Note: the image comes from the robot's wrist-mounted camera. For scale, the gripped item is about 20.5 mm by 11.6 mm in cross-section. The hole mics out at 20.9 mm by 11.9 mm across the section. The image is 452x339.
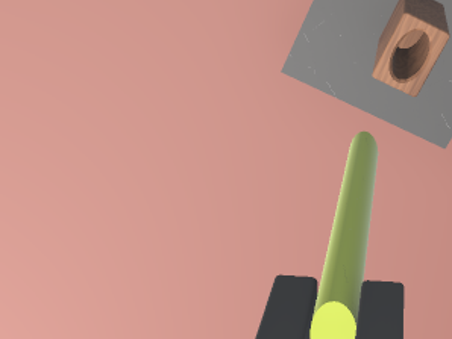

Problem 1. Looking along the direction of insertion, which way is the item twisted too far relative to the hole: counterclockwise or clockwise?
counterclockwise
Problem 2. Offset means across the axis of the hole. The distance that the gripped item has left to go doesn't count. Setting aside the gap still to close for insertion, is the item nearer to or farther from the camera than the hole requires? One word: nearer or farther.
farther
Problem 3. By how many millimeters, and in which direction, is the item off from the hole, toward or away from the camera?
42.4 mm away from the camera
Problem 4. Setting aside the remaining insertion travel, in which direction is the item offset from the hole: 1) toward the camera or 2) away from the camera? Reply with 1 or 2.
2
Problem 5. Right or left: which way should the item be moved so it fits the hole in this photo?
right
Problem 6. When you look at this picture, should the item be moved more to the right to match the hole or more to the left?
right
